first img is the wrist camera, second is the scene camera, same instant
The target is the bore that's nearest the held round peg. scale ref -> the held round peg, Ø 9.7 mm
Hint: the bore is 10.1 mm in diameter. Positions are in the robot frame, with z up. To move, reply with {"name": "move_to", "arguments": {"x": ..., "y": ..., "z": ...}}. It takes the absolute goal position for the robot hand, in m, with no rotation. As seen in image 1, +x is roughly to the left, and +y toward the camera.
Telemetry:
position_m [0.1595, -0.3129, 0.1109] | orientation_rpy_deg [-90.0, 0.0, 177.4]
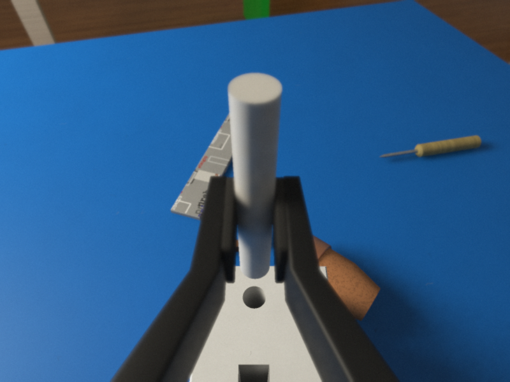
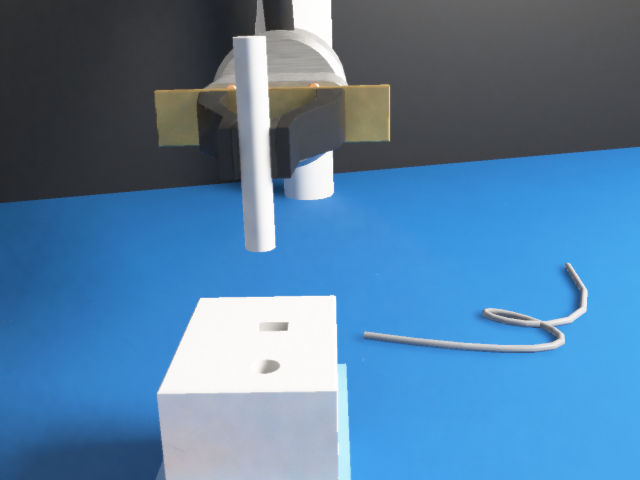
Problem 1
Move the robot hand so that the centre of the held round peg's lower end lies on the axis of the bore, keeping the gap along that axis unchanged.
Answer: {"name": "move_to", "arguments": {"x": 0.1595, "y": -0.3193, "z": 0.1109}}
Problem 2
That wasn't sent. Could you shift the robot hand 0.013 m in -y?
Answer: {"name": "move_to", "arguments": {"x": 0.1595, "y": -0.3259, "z": 0.1109}}
